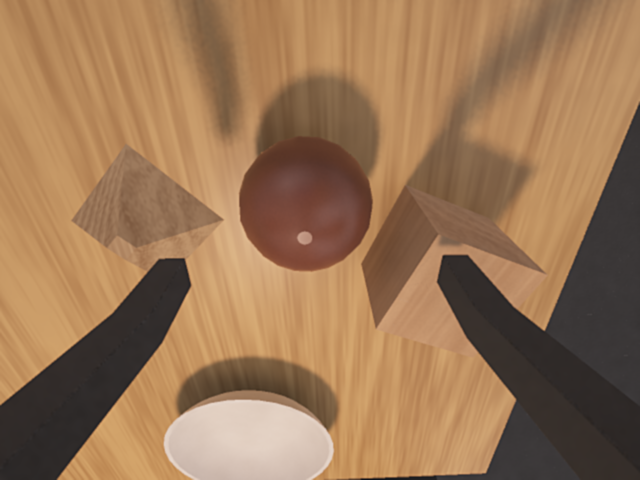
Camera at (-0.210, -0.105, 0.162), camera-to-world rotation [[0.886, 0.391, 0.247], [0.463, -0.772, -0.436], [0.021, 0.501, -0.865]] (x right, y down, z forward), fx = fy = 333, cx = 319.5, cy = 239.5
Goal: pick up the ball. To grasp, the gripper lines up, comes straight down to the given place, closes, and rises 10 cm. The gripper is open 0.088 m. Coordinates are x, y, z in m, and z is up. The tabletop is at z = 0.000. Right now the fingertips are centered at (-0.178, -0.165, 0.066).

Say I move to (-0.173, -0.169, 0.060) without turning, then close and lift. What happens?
The fingers miss it, and close on air.
